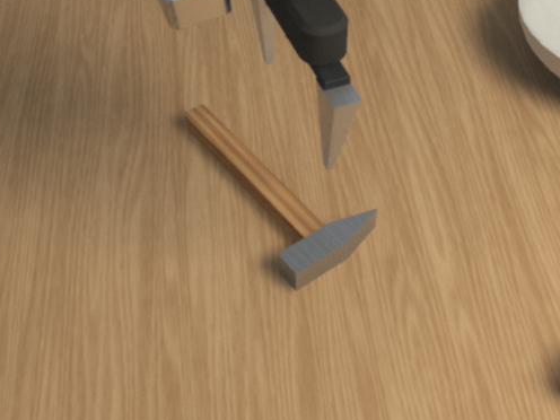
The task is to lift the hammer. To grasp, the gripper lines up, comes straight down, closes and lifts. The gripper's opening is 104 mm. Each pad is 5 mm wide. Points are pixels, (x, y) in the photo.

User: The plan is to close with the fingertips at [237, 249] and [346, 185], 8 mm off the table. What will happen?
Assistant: It's held firmly, and lifts cleanly.
